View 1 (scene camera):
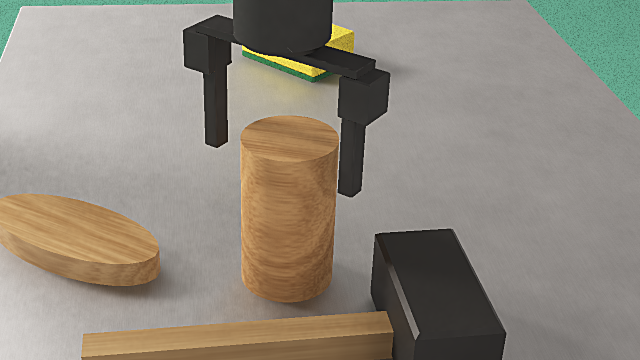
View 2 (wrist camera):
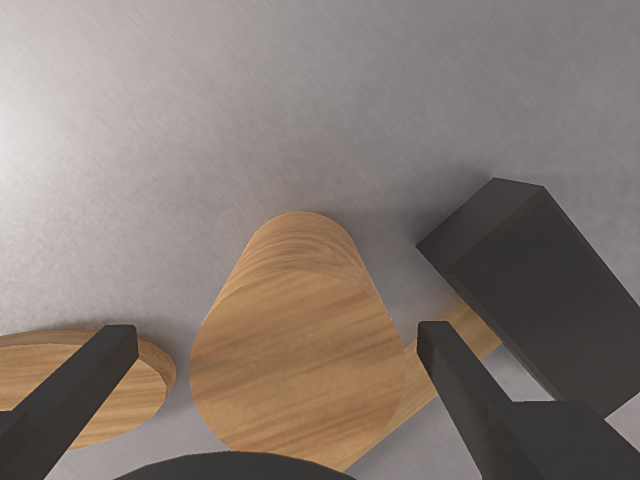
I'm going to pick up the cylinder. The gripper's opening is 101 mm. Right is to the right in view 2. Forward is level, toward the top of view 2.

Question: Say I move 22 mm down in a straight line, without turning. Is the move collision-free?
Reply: Yes
